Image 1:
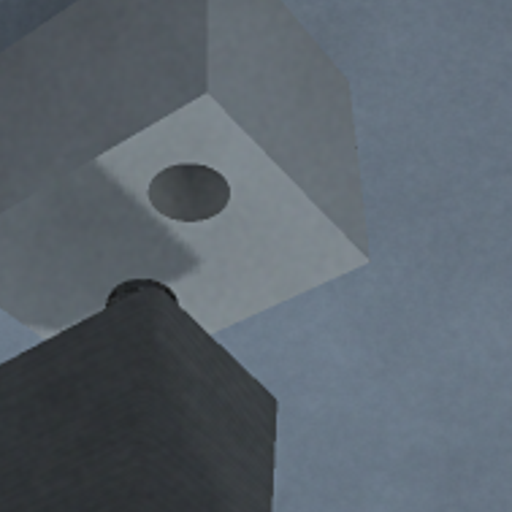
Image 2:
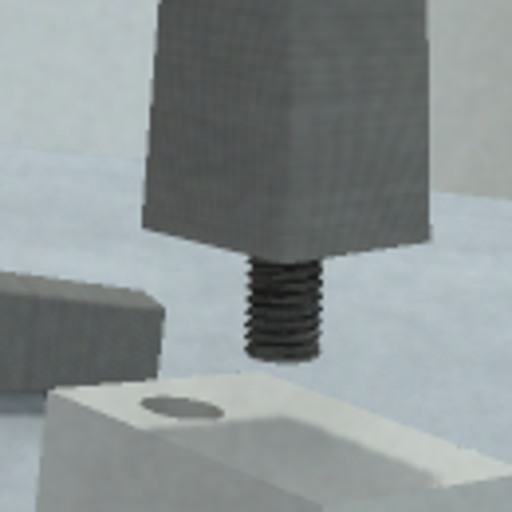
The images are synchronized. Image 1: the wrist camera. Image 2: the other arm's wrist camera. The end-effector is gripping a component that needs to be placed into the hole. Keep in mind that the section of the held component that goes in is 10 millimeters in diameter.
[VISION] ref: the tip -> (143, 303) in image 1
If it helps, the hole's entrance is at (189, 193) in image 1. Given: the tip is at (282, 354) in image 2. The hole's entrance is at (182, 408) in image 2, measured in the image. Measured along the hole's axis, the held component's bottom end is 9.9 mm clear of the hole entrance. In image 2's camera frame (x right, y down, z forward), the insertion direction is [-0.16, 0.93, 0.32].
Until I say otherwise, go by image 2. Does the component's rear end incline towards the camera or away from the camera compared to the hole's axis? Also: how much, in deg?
towards, 2°
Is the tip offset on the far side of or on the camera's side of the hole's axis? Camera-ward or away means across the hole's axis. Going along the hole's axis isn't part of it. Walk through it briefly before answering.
Image 2: tip at (282, 354), hole at (182, 408)
Image 1: tip at (143, 303), hole at (189, 193)
Let g be the gap along the axis, d the offset away from image 2's camera, and s the offset to the right in image 2
s ≈ 11.7 mm
In image 2 it looks 8.4 mm out along the axis: 0.97 g + 0.25 d - 0.01 s = 8.4
In image 1 it looks -6.0 mm across the axis (right is positive): 0.99 d - 0.13 s = -6.0
Solving: g = 9.9 mm, d = -4.5 mm
So: camera's side
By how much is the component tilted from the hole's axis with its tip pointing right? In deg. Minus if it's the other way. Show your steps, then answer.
Tip at (282, 354)
30 mm back along its center line: (290, 113)
If it were straight, that would be at (316, 115)
The difference has a component of 26.1 px left
At about 8.24 px/mm, that's 26.1 / 8.24 = 3.2 mm
Its rear end leans asin(3.2 / 30) = 6° that way, so its tip points right
So: 6
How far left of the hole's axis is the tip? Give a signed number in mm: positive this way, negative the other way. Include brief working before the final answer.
Tip at (282, 354), hole at (182, 408)
Gap along the axis ≈ 9.9 mm
Pushed straight in, it lands at (271, 429)
Its miss has a component of 91.3 px right
Scale that way ≈ 7.78 px/mm
Offset = 91.3 / 7.78 = 11.7 mm
So: -11.7
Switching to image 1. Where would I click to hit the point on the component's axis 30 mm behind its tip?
(129, 484)
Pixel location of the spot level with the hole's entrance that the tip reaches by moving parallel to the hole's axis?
(145, 248)
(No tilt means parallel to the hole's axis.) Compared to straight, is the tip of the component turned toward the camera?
No
